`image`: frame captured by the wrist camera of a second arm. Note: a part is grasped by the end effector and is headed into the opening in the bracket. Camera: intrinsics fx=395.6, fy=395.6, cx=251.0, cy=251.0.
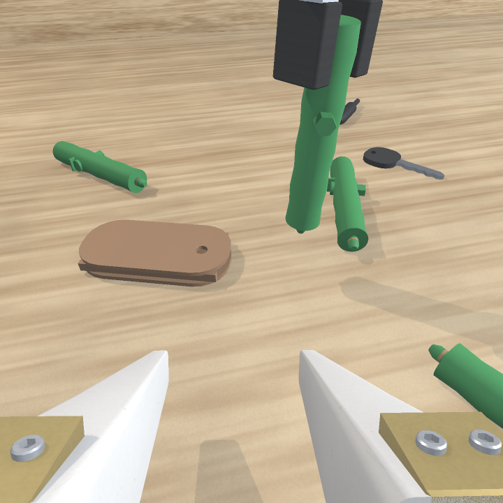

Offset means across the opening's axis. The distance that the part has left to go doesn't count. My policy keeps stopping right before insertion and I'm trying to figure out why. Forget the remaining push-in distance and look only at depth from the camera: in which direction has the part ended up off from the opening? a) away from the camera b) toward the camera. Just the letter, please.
b

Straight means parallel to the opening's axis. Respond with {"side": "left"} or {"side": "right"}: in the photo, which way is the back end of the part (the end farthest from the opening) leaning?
{"side": "right"}

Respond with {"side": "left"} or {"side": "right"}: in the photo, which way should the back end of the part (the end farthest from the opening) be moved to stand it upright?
{"side": "left"}

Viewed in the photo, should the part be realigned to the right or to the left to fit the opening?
Left

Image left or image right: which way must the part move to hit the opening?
Image left

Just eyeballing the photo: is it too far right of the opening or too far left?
It's too far right.

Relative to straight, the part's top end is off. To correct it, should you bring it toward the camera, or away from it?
away

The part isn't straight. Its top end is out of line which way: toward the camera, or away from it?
toward
